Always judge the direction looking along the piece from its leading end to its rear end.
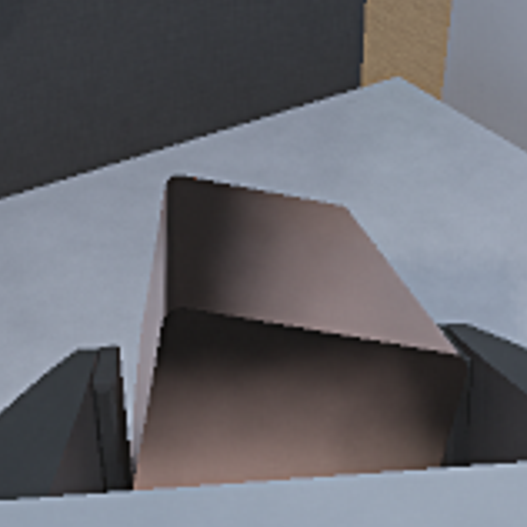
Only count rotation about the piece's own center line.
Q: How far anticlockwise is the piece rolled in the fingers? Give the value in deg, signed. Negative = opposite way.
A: 14
